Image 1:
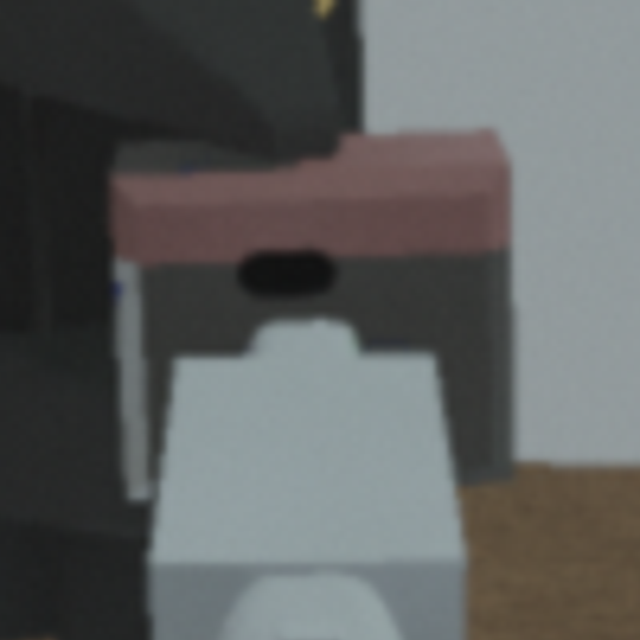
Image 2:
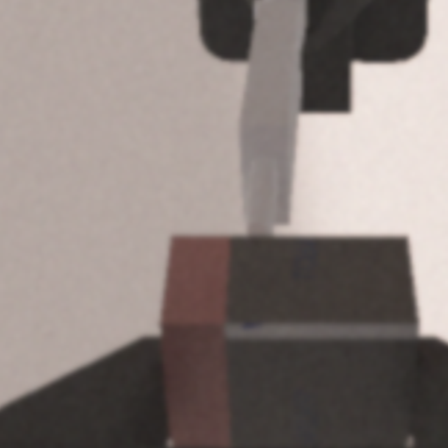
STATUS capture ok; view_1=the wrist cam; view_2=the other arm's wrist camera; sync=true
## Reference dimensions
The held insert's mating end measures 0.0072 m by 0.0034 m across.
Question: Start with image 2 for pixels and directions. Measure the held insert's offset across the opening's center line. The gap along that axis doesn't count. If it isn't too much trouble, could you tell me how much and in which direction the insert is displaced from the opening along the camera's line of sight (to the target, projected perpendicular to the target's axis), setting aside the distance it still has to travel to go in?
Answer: 1.1 mm away from the camera

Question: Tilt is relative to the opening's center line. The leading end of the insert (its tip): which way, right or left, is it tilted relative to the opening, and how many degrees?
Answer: Left, 3°

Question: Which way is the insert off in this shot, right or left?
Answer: It's off to the right.

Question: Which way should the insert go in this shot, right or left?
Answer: It should go left.

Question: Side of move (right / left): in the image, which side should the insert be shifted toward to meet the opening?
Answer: Left
